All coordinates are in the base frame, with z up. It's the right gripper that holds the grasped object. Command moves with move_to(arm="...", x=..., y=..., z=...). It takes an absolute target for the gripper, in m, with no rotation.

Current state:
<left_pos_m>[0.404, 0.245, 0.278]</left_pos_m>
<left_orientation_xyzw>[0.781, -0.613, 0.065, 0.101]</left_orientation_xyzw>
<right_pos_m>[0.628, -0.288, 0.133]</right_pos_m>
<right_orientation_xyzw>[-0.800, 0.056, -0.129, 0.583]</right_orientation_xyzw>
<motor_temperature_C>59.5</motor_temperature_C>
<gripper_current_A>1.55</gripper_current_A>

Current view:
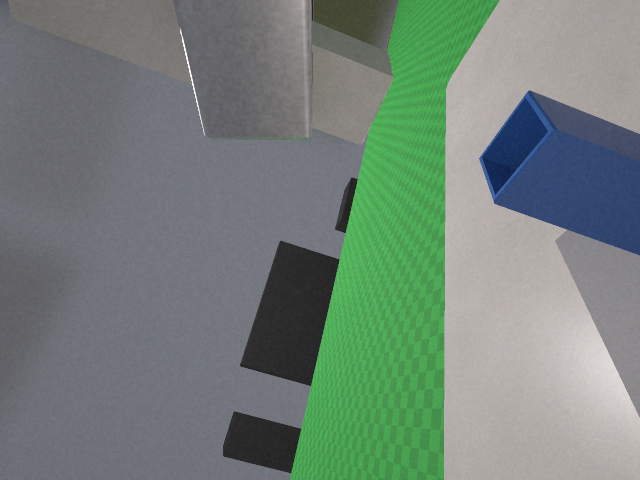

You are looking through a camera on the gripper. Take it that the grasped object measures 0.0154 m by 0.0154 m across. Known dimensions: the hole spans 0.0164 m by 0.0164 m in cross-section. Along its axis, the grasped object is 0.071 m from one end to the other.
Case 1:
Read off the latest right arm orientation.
[-0.800, 0.056, -0.129, 0.583]
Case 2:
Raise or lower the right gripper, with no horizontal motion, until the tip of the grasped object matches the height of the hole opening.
move_to(arm="right", x=0.628, y=-0.288, z=0.101)
